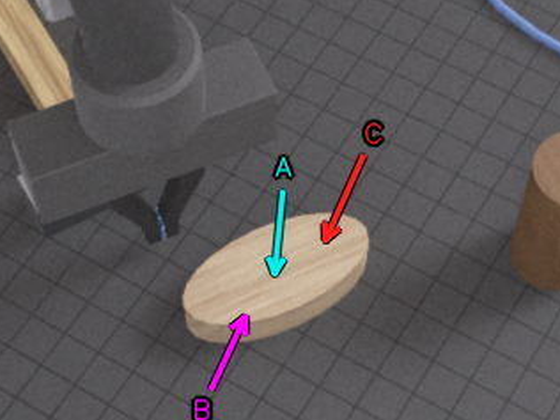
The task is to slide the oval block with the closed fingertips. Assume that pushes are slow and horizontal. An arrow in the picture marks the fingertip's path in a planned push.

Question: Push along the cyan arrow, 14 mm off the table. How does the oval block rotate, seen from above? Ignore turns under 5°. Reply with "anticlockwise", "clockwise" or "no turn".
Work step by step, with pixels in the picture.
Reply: The push goes from [282, 191] to [274, 273].
In the picture, it goes mostly down.
The center of mass is at [276, 277].
The push's line passes through the center of mass.
Pushing down, through the center of mass, slides it with almost no turn.
Answer: no turn
